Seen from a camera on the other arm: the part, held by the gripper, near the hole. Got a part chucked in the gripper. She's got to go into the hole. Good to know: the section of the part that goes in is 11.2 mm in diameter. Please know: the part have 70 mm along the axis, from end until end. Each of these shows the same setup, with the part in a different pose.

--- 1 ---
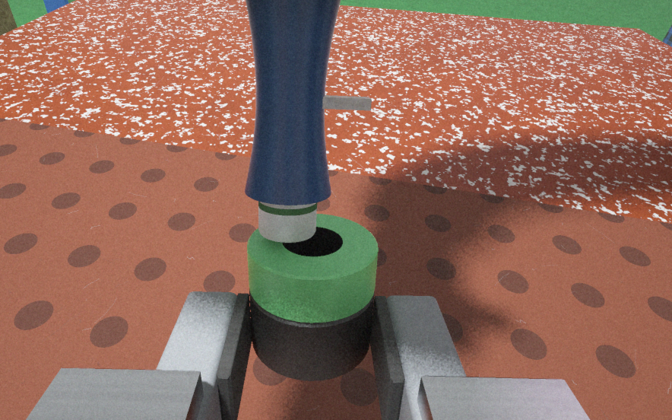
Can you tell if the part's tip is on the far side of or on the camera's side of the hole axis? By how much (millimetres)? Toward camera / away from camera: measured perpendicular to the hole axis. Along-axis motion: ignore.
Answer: 1.1 mm to the far side
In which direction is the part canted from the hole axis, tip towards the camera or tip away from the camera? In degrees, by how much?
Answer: 4.9 degrees towards
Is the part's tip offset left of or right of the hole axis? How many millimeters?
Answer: 5.0 mm left
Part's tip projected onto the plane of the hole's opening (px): (287, 237)

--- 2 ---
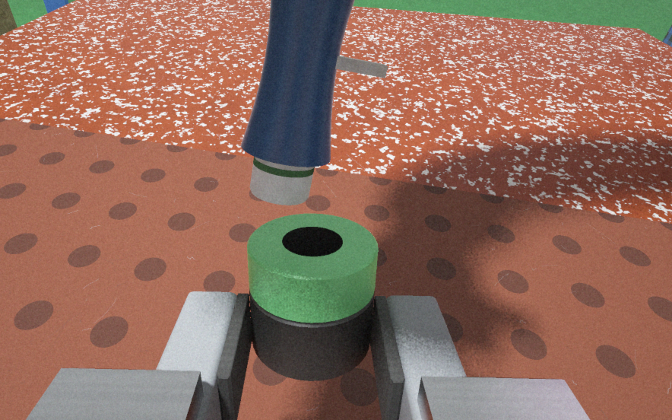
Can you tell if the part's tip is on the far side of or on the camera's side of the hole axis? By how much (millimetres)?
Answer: 1.2 mm to the far side
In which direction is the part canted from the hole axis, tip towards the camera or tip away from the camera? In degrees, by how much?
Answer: 1.3 degrees towards
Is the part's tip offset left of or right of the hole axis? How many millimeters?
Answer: 6.4 mm left
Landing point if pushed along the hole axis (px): (279, 237)

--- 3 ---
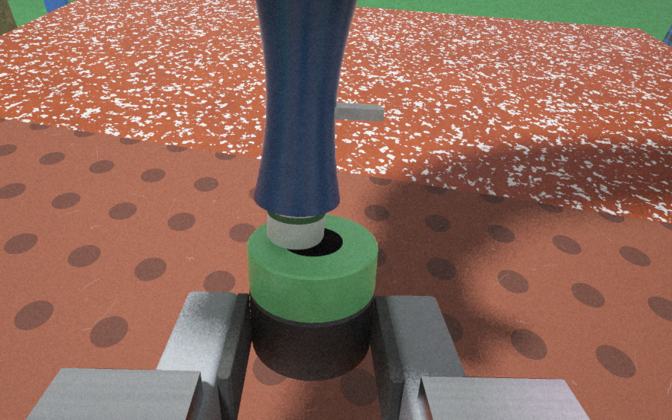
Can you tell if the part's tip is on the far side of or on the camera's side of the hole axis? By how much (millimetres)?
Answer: 1.4 mm to the far side
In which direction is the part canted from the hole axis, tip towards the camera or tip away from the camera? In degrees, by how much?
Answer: 0.8 degrees away
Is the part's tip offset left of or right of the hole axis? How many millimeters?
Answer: 3.4 mm left
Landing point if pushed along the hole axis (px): (295, 237)

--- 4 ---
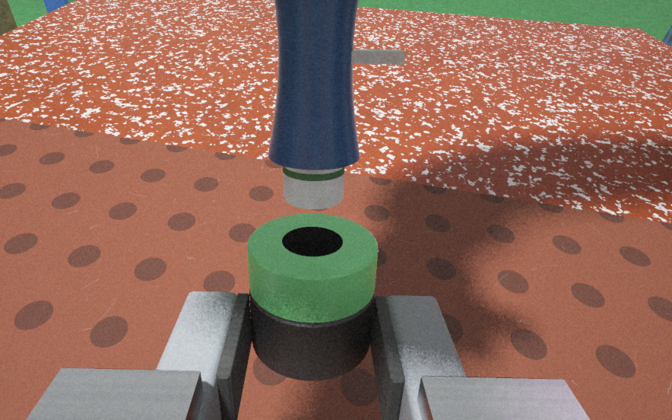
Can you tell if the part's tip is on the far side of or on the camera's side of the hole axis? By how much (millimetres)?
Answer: 0.0 mm
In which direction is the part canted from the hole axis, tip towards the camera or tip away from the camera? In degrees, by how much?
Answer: 0.0 degrees
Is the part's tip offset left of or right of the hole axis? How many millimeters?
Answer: 0.0 mm
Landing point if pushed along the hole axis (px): (312, 240)

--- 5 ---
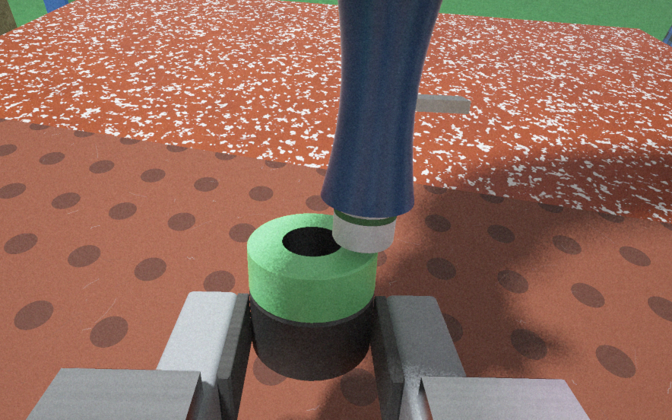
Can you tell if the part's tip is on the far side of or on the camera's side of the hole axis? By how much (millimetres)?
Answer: 3.0 mm to the camera's side
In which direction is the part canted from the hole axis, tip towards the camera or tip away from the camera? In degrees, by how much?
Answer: 0.5 degrees away
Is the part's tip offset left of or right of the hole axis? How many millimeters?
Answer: 9.4 mm right
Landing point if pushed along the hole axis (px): (361, 251)

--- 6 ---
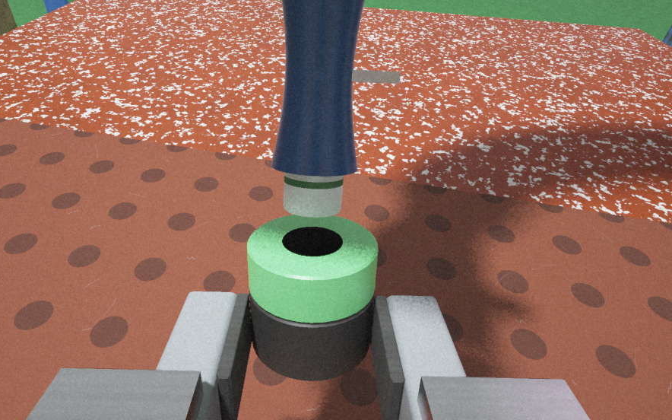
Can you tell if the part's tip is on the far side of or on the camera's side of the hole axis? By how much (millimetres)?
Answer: 1.9 mm to the far side
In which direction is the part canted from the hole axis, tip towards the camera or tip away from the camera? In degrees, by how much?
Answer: 8.1 degrees towards
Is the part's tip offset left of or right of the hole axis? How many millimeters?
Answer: 0.2 mm left
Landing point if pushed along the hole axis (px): (311, 235)

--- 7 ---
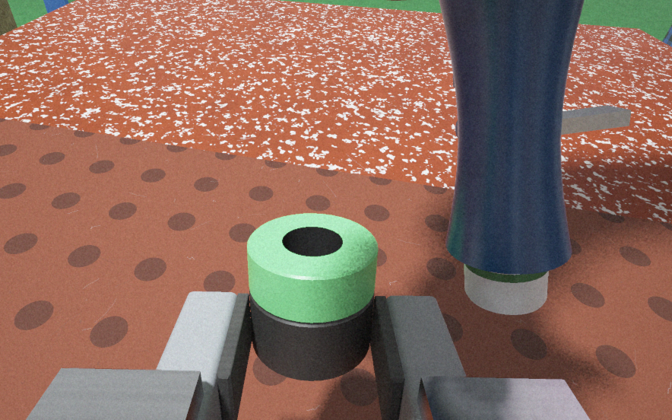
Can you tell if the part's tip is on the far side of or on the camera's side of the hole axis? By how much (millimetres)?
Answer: 11.0 mm to the camera's side
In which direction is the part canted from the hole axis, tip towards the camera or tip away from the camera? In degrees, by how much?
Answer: 1.0 degrees towards
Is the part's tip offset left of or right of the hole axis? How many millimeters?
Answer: 32.6 mm right
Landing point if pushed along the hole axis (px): (501, 302)

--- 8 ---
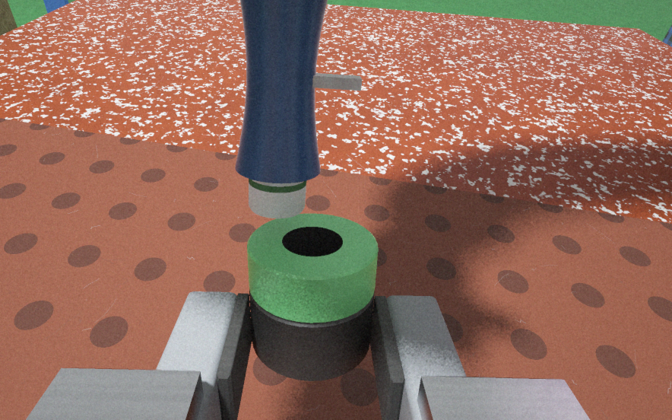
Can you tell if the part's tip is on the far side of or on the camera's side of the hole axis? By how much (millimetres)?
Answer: 4.8 mm to the far side
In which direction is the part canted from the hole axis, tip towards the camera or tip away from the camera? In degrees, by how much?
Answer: 0.3 degrees away
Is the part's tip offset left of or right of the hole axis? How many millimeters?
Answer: 7.0 mm left
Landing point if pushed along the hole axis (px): (277, 229)
